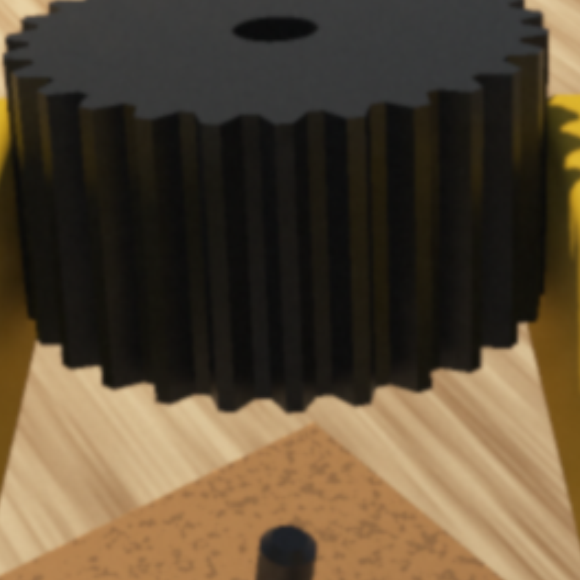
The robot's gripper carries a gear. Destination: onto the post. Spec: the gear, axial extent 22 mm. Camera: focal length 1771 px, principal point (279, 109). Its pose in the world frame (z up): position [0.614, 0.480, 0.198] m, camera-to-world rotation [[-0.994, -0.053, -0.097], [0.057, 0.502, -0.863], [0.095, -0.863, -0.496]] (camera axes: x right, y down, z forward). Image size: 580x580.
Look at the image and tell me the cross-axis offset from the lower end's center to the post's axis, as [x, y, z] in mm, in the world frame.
[-2.6, 3.0, 0.0]
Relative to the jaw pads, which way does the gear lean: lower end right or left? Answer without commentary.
right
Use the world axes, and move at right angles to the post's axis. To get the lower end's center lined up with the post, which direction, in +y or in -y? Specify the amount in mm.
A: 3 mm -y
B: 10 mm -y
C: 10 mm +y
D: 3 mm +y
D
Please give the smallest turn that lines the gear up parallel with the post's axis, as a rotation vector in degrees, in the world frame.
[-10, -7, 0]
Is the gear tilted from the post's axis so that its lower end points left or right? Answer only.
right
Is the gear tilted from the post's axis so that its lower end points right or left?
right
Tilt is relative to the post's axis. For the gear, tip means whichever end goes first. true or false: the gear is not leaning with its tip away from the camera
true
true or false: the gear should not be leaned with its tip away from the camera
false
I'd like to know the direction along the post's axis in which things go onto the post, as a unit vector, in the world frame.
[0.00, 0.00, -1.00]
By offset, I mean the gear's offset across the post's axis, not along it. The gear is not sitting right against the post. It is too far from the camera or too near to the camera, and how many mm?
Too far from the camera, by 3 mm.
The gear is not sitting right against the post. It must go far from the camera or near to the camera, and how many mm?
Near to the camera, by 3 mm.
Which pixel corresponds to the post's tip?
(289, 537)
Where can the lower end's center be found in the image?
(285, 284)
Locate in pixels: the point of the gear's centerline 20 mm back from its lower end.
(276, 56)
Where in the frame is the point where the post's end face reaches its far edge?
(290, 524)
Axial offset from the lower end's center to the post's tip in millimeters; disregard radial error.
25 mm
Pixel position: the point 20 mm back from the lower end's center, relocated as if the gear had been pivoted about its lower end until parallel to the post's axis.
(310, 74)
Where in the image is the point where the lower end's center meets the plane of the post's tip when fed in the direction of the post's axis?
(258, 512)
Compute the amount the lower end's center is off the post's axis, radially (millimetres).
4 mm
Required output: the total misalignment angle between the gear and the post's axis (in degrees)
12.5°
